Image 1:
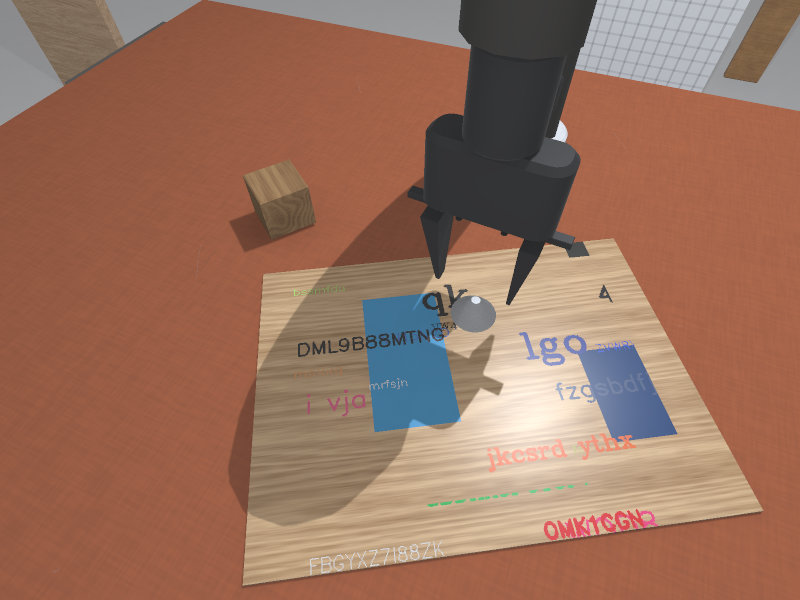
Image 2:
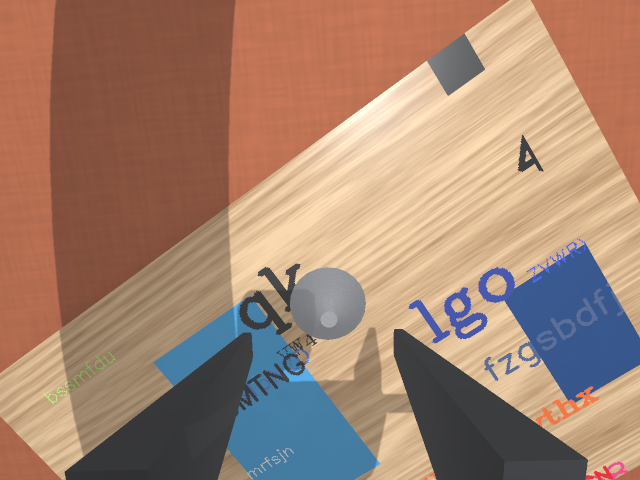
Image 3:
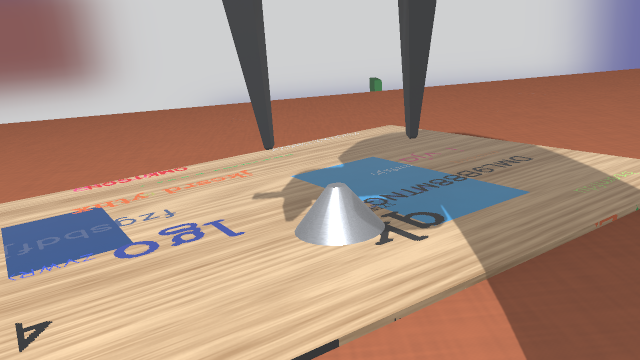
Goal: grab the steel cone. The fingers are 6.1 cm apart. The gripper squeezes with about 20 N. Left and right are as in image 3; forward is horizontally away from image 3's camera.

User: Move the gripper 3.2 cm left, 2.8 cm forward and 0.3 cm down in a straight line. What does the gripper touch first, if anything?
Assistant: Nothing
